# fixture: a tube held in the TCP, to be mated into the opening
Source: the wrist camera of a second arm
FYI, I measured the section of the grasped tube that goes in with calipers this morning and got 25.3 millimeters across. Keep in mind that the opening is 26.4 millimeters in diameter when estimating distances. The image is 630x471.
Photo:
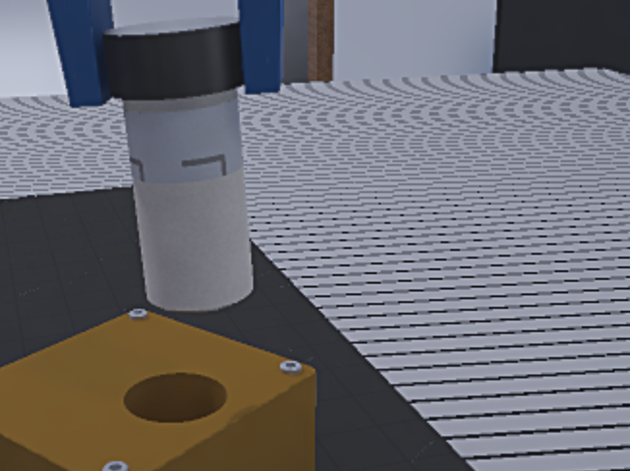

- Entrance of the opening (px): (175, 396)
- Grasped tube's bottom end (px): (200, 293)
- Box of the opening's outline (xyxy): [123, 372, 227, 423]
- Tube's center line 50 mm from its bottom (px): (178, 81)
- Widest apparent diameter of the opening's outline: 104 px
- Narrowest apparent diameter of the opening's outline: 49 px
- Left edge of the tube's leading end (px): (152, 298)
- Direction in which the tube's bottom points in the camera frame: [0.09, 0.94, 0.34]
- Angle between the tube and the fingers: 0.0 degrees
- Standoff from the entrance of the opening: 30 mm
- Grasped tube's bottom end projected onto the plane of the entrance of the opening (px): (205, 405)
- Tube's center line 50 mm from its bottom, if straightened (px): (191, 81)

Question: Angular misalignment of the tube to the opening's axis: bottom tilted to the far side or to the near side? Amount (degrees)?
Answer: Near side, 0.7 degrees

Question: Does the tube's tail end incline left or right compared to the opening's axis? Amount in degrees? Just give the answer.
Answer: Left, 3.2 degrees

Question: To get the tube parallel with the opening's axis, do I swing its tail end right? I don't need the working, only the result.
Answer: Yes

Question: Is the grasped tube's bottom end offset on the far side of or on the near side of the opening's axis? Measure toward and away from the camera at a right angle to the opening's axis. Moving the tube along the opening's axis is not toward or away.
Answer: Near side

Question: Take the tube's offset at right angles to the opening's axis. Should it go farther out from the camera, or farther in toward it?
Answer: Farther out from the camera, 5 mm.
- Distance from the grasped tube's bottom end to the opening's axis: 9 mm
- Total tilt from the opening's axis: 3.3 degrees
